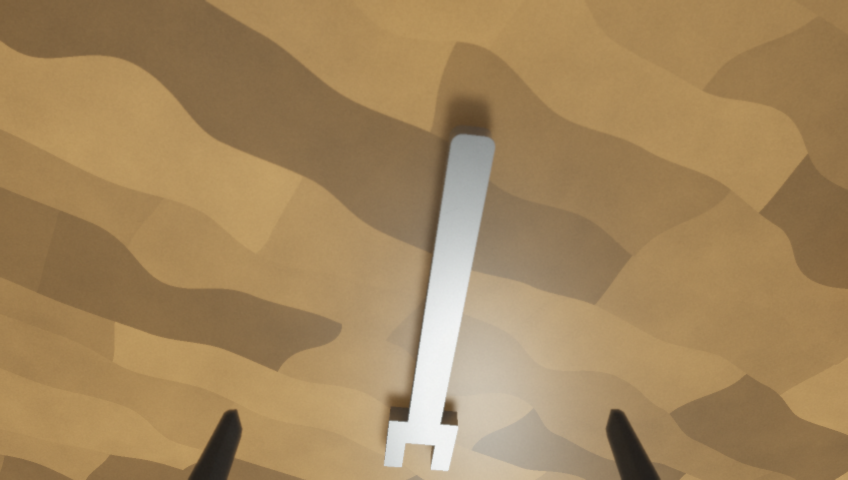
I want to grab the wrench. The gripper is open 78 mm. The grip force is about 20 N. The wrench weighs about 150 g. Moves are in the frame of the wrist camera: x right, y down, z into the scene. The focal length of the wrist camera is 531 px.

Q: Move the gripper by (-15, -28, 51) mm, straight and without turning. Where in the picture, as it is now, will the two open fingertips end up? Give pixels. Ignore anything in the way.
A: (249, 273) and (502, 273)

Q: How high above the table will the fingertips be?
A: 25 mm

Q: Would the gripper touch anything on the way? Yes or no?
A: No

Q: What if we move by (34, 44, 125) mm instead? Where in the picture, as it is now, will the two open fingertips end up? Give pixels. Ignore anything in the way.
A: (412, 423) and (587, 423)

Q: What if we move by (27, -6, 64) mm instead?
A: (386, 335) and (621, 335)
